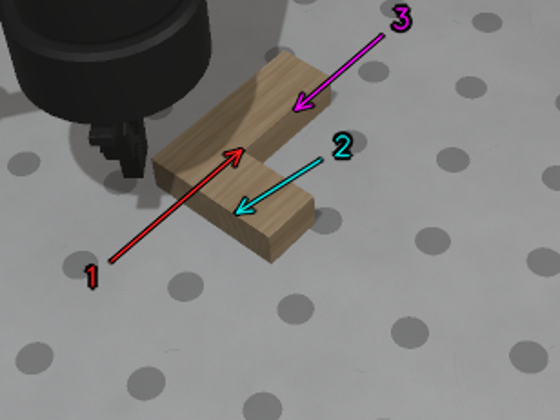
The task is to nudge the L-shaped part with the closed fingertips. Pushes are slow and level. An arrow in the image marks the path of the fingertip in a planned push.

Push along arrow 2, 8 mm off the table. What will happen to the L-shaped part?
It slides, and turns clockwise by about 35° (seen from above).
